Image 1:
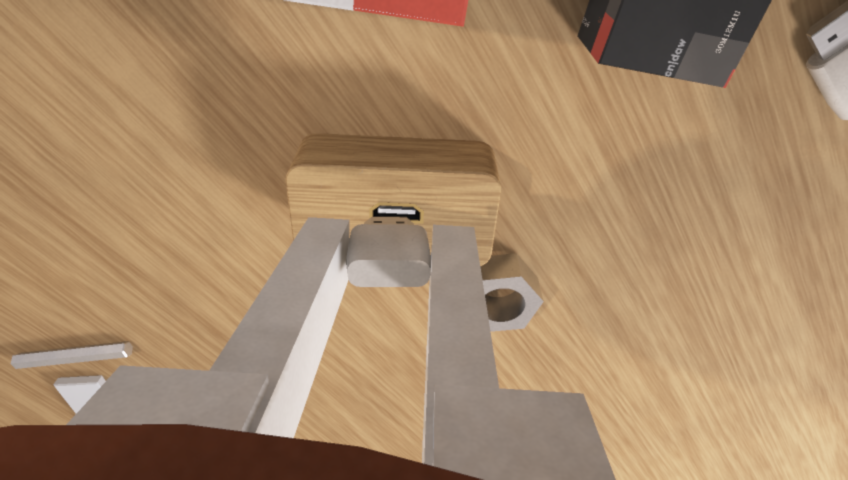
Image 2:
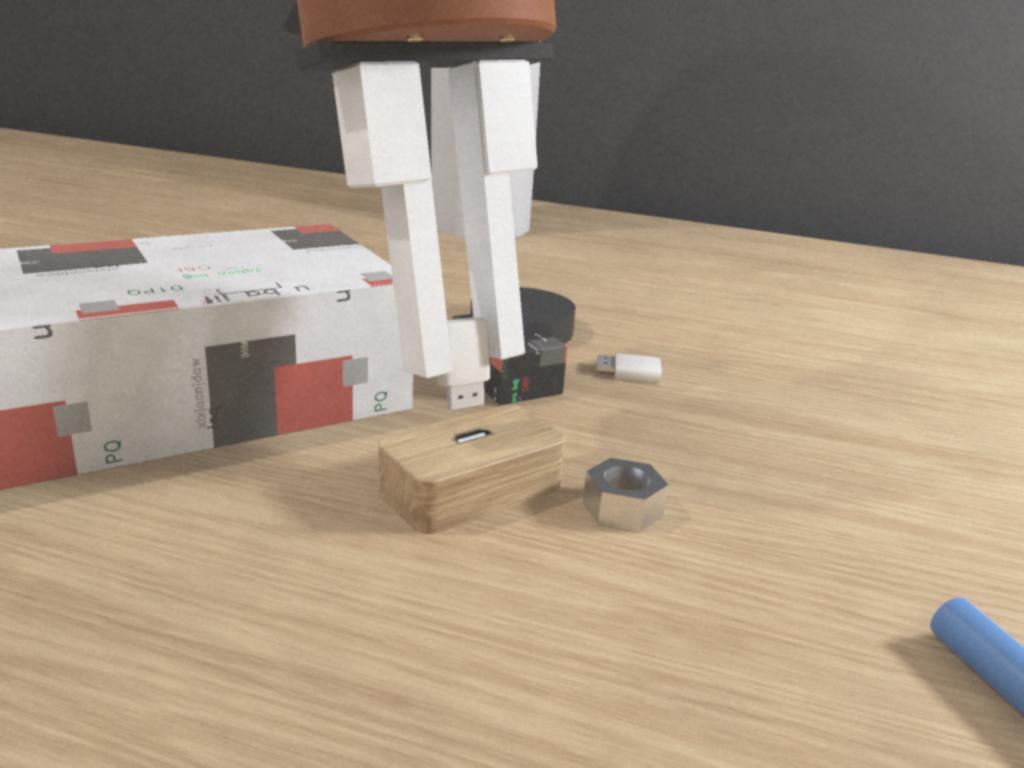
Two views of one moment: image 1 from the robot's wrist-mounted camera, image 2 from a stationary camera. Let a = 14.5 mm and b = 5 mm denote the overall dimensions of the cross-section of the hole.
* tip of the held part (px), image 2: (464, 406)
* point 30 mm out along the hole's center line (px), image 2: (475, 359)
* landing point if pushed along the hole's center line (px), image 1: (391, 203)
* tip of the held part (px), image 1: (388, 224)
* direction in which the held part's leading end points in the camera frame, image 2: [0.02, 0.98, 0.20]
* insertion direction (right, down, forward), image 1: [0.02, -0.59, 0.81]
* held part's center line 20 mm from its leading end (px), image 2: (462, 351)
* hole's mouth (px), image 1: (396, 212)
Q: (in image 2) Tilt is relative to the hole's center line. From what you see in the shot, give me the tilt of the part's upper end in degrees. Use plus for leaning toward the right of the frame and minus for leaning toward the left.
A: -4°
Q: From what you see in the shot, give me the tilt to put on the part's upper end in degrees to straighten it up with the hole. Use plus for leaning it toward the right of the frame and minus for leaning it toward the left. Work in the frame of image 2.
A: 4°
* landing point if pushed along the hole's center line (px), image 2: (463, 432)
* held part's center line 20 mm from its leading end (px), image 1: (389, 253)
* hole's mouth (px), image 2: (471, 435)
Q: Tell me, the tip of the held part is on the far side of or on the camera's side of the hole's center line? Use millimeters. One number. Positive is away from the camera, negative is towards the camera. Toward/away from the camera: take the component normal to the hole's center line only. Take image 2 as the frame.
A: 2
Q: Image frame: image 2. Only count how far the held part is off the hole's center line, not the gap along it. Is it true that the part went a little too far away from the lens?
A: Yes
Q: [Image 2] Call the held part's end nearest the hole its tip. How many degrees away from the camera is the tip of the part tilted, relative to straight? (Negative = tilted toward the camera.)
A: -13°
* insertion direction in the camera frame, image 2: [-0.06, 0.91, 0.42]
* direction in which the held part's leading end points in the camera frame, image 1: [-0.06, -0.39, 0.92]
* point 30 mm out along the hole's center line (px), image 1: (389, 277)
